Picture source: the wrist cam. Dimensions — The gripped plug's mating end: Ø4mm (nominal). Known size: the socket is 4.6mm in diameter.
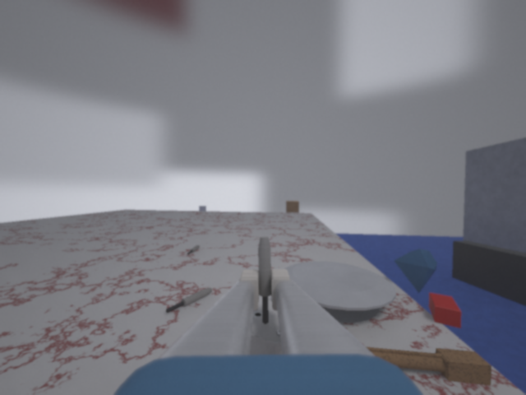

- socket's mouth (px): [258, 314]
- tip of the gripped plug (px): [265, 322]
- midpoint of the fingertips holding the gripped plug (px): [264, 283]
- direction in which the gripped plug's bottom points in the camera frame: [0.01, 1.00, -0.01]
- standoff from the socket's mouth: 1.1 mm
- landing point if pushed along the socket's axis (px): [265, 324]
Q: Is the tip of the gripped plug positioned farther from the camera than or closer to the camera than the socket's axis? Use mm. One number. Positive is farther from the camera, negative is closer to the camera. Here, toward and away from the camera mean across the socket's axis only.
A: -11.1
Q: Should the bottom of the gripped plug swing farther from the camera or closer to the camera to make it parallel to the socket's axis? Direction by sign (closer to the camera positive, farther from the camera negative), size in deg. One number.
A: -2
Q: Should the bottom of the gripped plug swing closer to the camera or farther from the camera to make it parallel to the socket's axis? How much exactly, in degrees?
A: farther, 2°
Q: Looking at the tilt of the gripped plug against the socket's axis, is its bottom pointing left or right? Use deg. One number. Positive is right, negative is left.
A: 1
